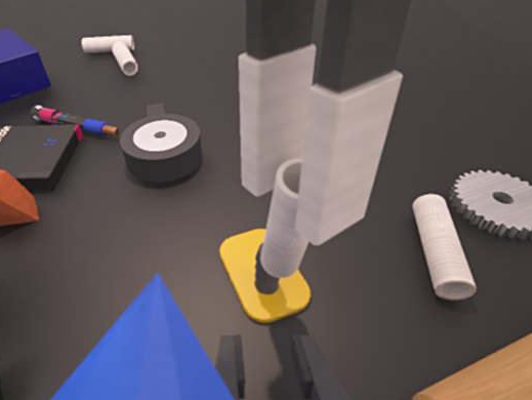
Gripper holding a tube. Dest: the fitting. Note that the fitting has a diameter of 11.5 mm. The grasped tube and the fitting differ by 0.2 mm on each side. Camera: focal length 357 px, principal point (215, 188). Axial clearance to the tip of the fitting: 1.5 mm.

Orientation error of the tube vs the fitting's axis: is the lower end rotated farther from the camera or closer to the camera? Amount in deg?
farther, 10 degrees

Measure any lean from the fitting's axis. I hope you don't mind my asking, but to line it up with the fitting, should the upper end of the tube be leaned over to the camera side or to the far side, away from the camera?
Far side

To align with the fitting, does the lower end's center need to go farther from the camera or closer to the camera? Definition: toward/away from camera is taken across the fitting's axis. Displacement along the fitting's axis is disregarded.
farther

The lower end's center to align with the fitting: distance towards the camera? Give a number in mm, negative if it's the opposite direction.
-6

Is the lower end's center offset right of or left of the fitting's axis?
right

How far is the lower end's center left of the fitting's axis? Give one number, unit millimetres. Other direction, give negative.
-5

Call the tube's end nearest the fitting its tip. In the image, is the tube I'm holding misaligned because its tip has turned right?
No

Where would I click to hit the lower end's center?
(279, 260)

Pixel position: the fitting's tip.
(269, 249)

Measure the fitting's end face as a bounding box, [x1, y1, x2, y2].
[258, 241, 280, 258]

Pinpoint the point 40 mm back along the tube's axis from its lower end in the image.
(296, 203)

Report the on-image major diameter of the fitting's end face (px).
22 px

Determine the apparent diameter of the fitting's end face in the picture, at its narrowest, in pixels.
17 px

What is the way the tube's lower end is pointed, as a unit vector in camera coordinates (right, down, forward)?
[0.02, 0.60, 0.80]

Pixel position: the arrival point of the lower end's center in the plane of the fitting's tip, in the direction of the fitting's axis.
(279, 262)

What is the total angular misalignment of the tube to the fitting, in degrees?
11 degrees
